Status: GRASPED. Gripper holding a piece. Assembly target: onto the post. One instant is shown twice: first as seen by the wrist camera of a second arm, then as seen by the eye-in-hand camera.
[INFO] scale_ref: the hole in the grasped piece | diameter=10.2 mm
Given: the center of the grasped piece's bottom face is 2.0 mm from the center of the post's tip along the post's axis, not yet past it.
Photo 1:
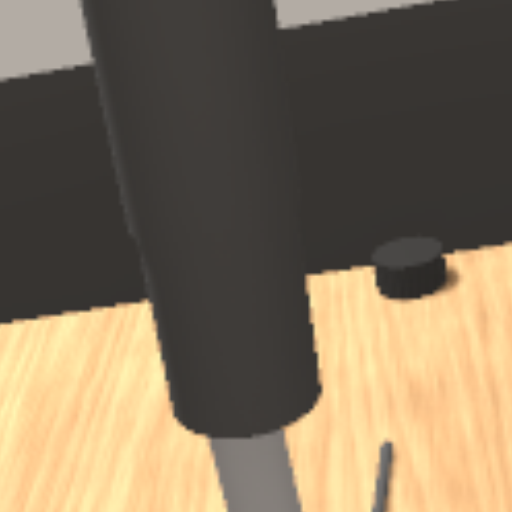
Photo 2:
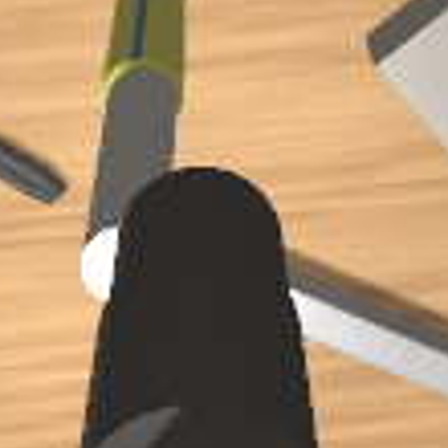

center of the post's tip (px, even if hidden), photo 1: (232, 381)
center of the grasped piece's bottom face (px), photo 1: (247, 399)
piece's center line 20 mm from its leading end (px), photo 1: (220, 245)
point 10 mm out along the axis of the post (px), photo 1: (215, 311)
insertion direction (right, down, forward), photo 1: [0.19, 0.86, 0.48]
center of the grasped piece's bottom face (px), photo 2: (200, 243)
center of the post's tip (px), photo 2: (125, 266)
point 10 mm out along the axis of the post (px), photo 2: (121, 309)
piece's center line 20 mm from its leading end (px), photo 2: (199, 322)
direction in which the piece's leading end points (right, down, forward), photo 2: [-0.01, -0.31, 0.95]
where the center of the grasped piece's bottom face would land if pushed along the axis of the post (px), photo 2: (200, 235)
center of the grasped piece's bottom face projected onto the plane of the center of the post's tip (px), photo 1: (250, 413)

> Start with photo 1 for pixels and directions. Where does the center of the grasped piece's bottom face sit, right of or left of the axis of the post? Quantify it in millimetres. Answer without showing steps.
1.2 mm right

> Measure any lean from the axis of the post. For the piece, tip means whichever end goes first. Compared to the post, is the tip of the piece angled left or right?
Left.

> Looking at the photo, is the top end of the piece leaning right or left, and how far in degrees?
Right, 3°

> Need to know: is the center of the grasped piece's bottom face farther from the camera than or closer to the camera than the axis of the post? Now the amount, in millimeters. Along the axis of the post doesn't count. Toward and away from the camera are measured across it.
8.9 mm closer

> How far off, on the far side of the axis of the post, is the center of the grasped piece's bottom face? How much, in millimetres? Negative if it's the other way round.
-8.9

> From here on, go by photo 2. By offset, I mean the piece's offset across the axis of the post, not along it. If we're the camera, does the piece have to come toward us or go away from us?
away from us

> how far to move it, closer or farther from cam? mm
farther, 4.2 mm
